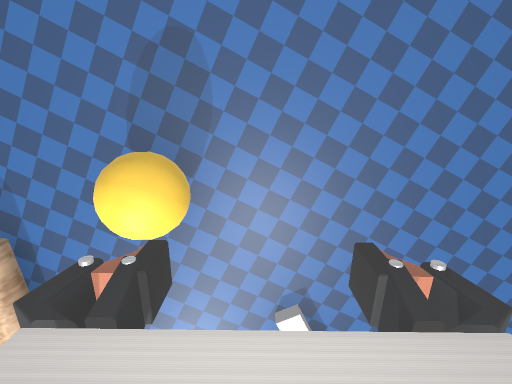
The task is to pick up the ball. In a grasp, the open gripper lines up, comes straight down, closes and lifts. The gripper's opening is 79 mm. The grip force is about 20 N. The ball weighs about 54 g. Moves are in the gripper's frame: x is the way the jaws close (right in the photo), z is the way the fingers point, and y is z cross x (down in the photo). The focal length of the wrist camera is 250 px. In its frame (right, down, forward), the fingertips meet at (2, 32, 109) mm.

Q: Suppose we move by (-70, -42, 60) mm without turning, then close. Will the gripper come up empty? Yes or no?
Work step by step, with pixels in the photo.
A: Open fingertips: (83, 146) and (211, 148)
Their height above the table: 23 mm
Way in: clear.
The fingers overlap it by 23 mm from their tips.
They only catch its edge, so the first finger pushes it aside.
Answer: Yes

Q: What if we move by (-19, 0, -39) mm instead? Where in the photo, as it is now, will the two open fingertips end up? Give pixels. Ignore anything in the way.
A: (61, 338) and (335, 341)

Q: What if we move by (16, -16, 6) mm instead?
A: (208, 224) and (385, 226)
